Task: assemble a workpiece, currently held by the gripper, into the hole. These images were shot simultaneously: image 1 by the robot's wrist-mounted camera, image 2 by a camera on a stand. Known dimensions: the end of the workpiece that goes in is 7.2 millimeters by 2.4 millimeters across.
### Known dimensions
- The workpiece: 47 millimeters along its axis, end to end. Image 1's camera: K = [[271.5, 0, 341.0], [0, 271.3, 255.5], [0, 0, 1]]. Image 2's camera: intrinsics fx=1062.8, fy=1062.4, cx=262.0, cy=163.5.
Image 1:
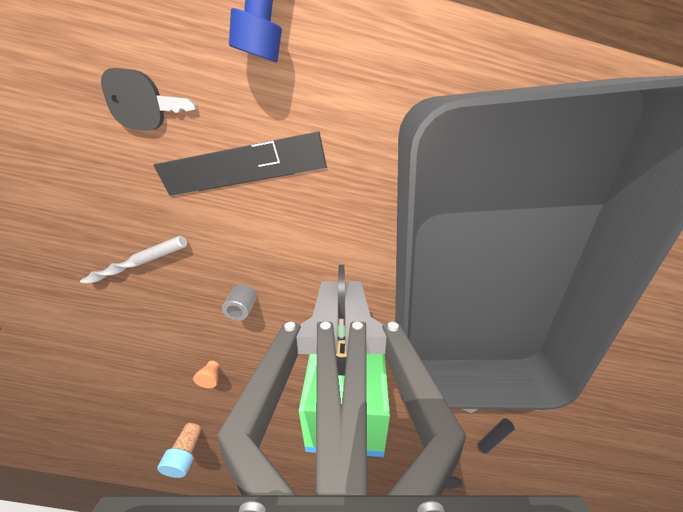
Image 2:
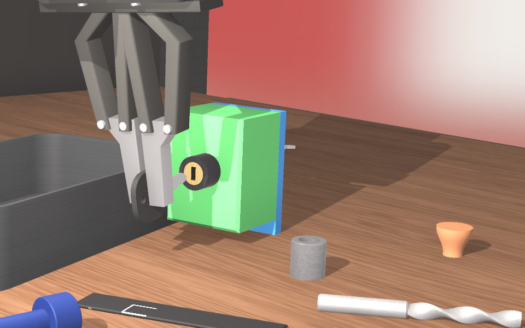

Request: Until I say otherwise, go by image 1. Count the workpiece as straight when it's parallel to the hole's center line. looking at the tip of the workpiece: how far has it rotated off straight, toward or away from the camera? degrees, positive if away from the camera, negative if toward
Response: -8°

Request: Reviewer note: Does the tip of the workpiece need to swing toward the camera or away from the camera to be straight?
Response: The tip needs to swing 8° away from the camera.

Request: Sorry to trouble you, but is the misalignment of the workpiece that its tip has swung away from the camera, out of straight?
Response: No
